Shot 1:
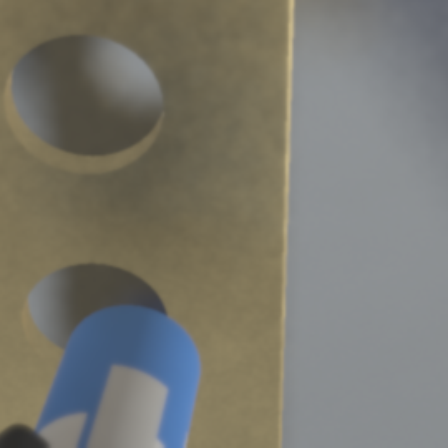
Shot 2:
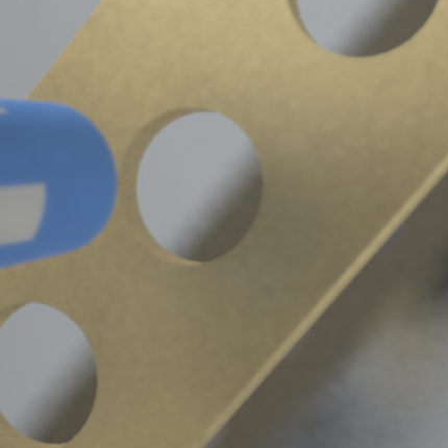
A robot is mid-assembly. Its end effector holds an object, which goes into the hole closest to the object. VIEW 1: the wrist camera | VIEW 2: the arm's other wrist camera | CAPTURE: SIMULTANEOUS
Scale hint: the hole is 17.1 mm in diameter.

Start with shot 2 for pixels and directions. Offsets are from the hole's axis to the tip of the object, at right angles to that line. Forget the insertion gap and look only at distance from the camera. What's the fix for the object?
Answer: Move it toward the camera.
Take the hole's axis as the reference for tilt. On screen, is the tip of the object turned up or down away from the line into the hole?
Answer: up
